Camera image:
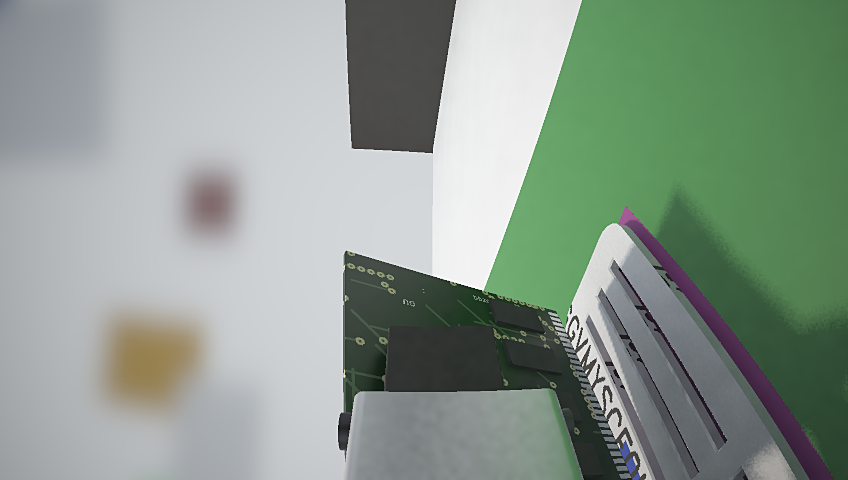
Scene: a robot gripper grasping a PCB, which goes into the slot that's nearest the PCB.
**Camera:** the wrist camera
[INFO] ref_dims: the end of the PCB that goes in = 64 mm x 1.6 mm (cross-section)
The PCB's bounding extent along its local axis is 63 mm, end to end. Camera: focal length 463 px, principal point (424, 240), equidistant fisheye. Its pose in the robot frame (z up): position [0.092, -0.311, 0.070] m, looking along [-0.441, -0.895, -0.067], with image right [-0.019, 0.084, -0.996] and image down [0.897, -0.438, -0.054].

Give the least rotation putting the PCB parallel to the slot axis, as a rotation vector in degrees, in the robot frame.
[15, 2, 1]

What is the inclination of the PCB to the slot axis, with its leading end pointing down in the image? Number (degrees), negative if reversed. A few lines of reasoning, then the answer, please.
Leading end at (596, 401)
50 mm back along its center line: (409, 371)
If it were straight, that would be at (391, 385)
The difference has a component of 16.0 px up in the image
At about 4.83 px/mm, that's 16.0 / 4.83 = 3.3 mm
Its tail end leans asin(3.3 / 50) = 4° that way, so its leading end points down in the image
Answer: +4

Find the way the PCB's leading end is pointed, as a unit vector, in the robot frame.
[0.09, -0.36, -0.93]

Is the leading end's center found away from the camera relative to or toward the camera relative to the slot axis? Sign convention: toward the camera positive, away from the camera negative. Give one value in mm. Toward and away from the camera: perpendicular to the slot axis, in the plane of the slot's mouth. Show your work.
Leading end at (596, 401), slot at (622, 395)
Gap along the axis ≈ 9.1 mm
Pushed straight in, it lands at (626, 401)
Its miss has a component of 4.0 px toward the camera
Scale that way ≈ 2.13 px/mm
Offset = 4.0 / 2.13 = 1.9 mm
Answer: +1.9

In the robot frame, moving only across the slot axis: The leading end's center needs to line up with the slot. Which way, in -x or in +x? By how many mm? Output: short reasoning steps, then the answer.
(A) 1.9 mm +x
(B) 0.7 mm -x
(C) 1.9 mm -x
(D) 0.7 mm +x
Move down in the image ≈ -1.6 mm, along [0.99, -0.15, 0.08]
Move away from the camera ≈ 1.9 mm, along [-0.15, -0.98, 0.08]
x: -1.6 × 0.99 + 1.9 × -0.15 = -1.9 mm
Answer: C

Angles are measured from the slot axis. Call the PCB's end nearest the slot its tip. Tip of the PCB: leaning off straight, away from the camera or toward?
Away

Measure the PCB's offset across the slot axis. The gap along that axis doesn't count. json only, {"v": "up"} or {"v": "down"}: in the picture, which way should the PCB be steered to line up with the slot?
{"v": "up"}

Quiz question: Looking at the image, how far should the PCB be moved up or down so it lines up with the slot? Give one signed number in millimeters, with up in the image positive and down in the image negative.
+1.6 mm

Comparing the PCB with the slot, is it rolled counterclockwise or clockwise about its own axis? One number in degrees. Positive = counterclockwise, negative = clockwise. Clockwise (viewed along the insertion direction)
-4

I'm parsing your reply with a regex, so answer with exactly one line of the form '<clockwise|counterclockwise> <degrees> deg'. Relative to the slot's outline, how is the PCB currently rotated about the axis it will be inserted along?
clockwise 4 deg
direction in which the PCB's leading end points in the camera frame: [0.89, 0.29, 0.34]
